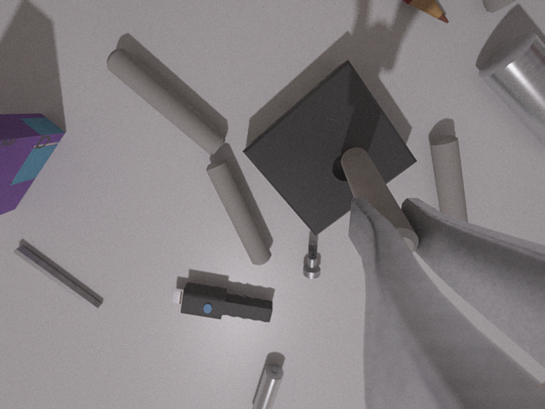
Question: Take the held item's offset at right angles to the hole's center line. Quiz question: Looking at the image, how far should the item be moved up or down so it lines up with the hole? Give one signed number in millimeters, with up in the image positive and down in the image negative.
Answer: -5.2 mm

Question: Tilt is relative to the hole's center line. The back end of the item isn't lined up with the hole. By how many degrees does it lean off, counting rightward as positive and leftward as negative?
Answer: -2°

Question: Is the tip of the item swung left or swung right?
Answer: It's swung right.

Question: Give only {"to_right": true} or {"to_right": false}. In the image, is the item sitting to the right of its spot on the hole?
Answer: {"to_right": true}

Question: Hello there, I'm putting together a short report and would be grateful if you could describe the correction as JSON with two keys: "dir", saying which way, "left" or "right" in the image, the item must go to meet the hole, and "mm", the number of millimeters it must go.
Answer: {"dir": "left", "mm": 2.9}

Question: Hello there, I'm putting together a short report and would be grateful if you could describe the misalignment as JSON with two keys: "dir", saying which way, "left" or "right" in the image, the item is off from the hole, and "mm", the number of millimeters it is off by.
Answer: {"dir": "right", "mm": 2.9}

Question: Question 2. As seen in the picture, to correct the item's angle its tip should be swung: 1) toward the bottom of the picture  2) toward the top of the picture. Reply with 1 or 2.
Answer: 1
